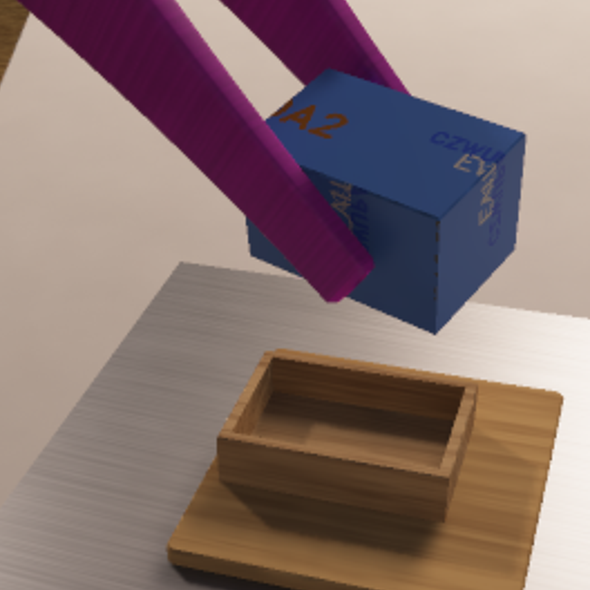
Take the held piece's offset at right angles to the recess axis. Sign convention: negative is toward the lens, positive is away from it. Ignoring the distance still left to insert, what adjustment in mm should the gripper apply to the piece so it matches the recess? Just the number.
-5
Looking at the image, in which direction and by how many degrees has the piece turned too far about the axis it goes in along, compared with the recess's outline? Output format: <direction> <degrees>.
clockwise 21
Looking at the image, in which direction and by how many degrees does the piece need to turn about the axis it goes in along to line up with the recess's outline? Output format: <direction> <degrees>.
counterclockwise 21
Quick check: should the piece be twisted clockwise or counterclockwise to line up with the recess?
counterclockwise
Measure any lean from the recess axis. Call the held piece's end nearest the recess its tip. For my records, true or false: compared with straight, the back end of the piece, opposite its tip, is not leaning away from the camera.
True
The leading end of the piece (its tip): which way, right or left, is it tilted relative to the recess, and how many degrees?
Right, 3°
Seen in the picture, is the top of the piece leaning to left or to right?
left
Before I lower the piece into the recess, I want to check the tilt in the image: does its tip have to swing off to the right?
No
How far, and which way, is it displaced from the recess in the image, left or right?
6 mm right
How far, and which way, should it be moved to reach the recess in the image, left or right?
6 mm left
